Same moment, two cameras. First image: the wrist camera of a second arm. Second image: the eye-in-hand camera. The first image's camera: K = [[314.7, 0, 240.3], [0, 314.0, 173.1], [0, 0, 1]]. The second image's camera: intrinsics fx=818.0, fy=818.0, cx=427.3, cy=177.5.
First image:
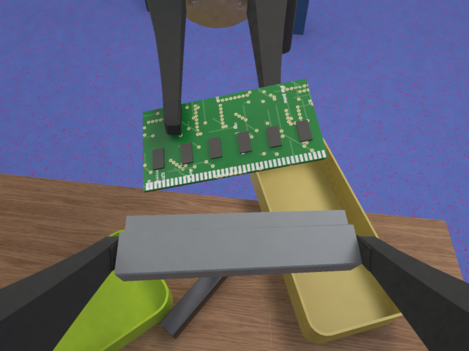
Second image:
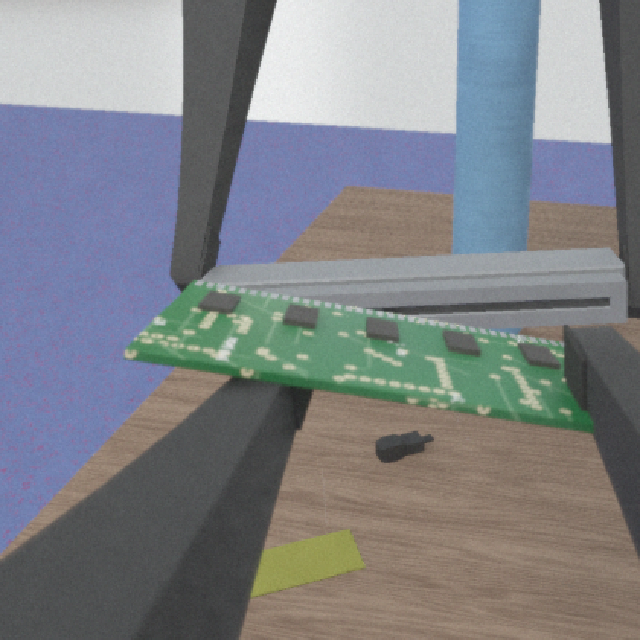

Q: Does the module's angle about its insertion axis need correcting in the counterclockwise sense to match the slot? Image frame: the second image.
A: Yes.
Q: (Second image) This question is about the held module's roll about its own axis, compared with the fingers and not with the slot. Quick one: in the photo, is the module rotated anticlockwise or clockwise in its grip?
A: It's rotated clockwise in its grip.
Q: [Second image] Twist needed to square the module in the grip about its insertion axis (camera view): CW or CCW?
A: CCW
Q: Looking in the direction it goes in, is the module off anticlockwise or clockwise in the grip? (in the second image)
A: clockwise
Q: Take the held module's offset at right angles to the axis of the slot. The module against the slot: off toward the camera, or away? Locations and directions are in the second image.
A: toward the camera
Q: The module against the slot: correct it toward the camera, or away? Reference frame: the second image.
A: away
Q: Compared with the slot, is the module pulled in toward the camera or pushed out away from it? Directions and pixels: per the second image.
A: Pulled in
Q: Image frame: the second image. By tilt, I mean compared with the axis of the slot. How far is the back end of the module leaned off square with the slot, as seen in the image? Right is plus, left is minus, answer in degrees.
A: 4°
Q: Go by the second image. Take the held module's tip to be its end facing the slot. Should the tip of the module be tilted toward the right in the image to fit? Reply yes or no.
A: yes
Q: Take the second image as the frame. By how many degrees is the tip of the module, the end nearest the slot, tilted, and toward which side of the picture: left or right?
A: 4° to the left
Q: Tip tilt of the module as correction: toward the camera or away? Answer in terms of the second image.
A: As correction, the tip should be tilted 5° toward the camera.
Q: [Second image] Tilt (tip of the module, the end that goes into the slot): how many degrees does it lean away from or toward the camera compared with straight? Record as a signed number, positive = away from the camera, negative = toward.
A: 5°
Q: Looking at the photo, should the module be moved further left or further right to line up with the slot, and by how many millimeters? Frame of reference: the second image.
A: Further left, 1.1 mm
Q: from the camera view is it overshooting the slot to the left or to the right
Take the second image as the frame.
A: to the right
